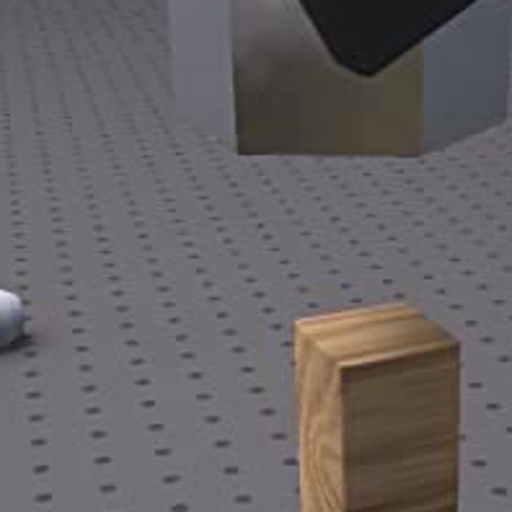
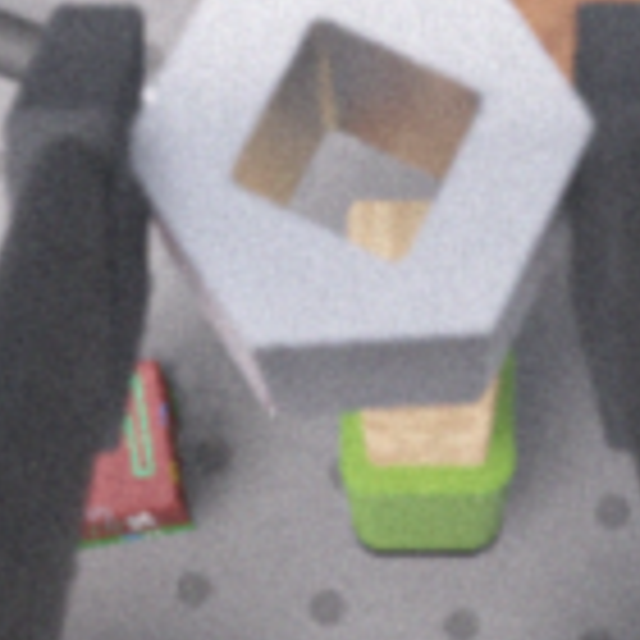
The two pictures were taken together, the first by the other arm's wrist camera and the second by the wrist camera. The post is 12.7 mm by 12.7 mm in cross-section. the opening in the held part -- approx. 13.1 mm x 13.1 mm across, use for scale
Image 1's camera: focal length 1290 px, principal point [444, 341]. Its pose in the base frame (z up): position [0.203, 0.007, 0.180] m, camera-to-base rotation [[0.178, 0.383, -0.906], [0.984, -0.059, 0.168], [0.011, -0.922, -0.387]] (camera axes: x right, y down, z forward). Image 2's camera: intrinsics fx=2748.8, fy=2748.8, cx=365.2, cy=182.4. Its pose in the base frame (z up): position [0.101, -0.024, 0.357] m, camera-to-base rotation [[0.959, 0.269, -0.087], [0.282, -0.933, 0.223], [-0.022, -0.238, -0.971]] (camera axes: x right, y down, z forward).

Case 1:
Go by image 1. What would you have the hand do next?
Twist the held part 27.3 degrees counterclockwise, as seen from its top. Shift the held part 3.0 mm right and 3.7 mm closer to the camera. Then slide it straight on.
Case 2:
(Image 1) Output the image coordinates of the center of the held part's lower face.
[341, 120]
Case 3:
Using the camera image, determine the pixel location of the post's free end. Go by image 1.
[376, 332]
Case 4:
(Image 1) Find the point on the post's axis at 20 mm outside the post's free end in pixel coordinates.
[373, 129]
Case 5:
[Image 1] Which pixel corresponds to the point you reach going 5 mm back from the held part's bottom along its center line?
[340, 66]
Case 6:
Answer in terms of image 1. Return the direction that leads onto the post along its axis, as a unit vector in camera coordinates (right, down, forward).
[-0.01, 0.92, 0.39]
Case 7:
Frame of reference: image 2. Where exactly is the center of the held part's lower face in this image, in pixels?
[367, 237]
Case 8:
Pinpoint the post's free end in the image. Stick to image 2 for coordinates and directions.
[426, 275]
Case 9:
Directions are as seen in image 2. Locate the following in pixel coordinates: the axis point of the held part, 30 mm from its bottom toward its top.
[357, 138]
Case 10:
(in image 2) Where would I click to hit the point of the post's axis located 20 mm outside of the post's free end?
[426, 221]
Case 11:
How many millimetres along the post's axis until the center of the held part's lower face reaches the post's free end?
20.0 mm
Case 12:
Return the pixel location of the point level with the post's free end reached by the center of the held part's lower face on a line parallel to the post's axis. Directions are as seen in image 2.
[372, 290]
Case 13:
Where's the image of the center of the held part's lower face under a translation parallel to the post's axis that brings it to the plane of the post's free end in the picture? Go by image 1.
[345, 318]
